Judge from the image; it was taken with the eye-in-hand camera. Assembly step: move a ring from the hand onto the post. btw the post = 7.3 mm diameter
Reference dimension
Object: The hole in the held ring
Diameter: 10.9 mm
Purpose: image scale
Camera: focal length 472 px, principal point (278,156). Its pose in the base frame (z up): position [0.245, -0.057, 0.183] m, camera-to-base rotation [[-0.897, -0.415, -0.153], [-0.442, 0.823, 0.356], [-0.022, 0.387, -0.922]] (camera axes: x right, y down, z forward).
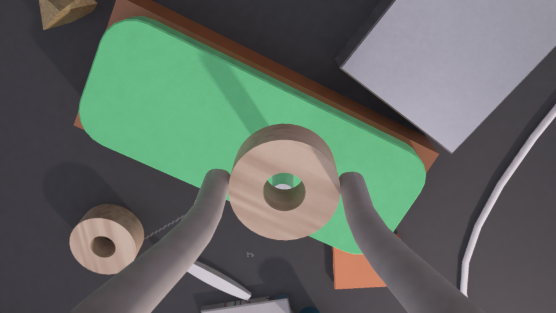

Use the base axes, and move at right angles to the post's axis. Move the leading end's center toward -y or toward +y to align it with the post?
+y
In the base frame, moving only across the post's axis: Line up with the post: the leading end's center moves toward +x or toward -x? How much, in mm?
5.5 mm -x
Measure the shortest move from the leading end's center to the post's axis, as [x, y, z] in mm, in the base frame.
[-5.5, 12.7, 0.0]
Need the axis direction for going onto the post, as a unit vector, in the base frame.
[0.00, 0.00, -1.00]
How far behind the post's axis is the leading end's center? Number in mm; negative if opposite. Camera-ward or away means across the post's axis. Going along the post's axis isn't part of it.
-13.8
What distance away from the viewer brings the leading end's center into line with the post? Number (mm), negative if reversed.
13.8
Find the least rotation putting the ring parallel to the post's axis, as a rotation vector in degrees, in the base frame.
[0, 0, 0]
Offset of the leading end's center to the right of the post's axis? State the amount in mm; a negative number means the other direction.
0.4
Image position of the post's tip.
(282,194)
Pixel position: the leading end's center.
(284,171)
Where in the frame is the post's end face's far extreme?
(282,204)
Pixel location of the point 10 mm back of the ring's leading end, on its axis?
(284,187)
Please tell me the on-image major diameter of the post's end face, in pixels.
23
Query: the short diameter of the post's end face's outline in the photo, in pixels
21
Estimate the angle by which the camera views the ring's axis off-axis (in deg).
25
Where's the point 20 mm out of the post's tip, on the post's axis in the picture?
(281,227)
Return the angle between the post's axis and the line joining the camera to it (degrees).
27
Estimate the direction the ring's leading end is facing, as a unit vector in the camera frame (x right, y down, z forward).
[0.02, -0.39, 0.92]
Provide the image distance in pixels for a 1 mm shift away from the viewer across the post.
2.8
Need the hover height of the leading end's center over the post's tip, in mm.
13.0
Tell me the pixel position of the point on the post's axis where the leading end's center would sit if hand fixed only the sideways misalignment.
(282,215)
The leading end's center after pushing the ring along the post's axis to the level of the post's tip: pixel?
(285,153)
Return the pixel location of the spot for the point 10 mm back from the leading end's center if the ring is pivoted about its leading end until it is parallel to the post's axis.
(284,187)
